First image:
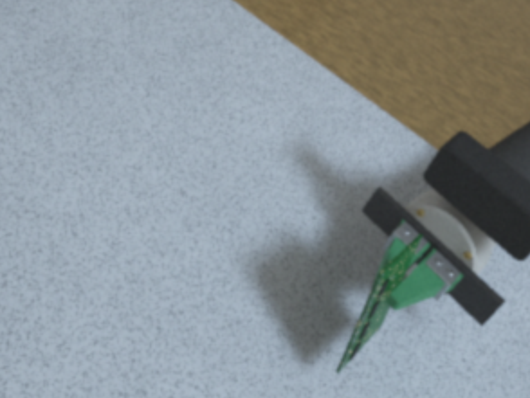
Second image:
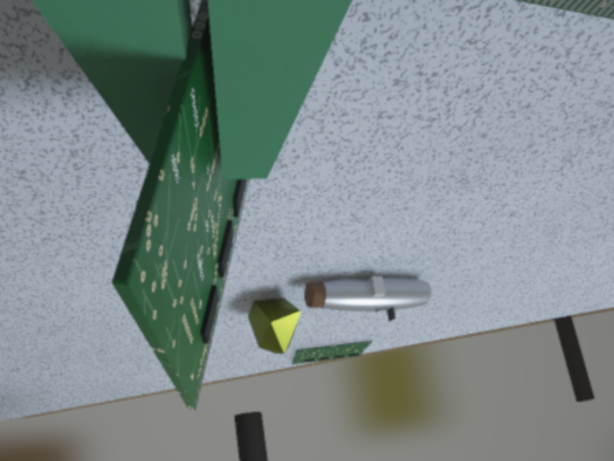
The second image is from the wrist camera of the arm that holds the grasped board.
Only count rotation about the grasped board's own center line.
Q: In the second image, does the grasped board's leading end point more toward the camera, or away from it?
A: away

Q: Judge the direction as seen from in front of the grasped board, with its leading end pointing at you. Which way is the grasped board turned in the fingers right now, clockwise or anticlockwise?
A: anticlockwise

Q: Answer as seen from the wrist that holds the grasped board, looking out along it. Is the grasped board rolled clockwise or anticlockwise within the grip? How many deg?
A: clockwise, 11.1 degrees

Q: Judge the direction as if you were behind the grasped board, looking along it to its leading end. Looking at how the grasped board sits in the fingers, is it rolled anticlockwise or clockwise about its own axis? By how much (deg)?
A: clockwise, 11.1 degrees

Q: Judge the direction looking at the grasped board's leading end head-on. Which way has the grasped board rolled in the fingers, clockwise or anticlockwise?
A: anticlockwise
